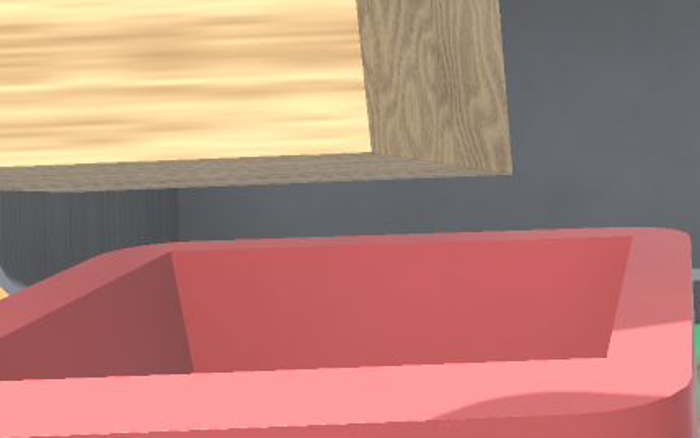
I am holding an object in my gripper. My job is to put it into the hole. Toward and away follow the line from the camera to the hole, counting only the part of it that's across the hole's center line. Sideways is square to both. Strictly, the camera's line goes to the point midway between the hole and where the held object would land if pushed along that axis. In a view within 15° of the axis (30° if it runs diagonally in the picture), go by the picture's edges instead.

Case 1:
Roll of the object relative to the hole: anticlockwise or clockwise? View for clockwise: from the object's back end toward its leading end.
Clockwise

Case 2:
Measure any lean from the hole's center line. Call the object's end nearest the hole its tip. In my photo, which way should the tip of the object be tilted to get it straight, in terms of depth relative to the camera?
Away from the camera

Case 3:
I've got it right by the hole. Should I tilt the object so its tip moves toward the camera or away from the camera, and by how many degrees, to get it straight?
Tip away from the camera, 9°

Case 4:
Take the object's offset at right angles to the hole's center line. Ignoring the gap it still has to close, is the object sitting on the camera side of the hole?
No

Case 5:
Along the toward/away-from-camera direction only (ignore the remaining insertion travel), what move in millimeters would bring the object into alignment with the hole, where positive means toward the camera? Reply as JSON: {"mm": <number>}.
{"mm": 9.2}

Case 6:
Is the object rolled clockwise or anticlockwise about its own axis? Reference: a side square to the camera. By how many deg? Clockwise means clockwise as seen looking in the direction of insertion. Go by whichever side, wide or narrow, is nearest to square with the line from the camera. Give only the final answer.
24° clockwise

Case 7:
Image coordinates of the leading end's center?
[188, 176]

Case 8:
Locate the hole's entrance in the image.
[347, 294]

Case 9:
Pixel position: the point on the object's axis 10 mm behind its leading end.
[174, 69]

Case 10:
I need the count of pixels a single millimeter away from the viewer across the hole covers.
2.2

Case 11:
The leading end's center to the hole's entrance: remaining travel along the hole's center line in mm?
11.1 mm

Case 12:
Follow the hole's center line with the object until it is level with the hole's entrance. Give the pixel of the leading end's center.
[209, 289]
